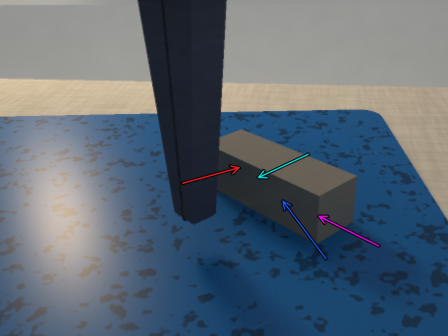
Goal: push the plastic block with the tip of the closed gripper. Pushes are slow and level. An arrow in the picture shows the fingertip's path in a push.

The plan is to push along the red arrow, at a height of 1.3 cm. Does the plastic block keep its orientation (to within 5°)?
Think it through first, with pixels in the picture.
The push goes from [182, 183] to [239, 167].
In the picture, it goes mostly right.
The center of mass is at [275, 180].
The push's line passes above the center of mass.
Pushing right, above the center of mass, turns it clockwise.
Answer: No.
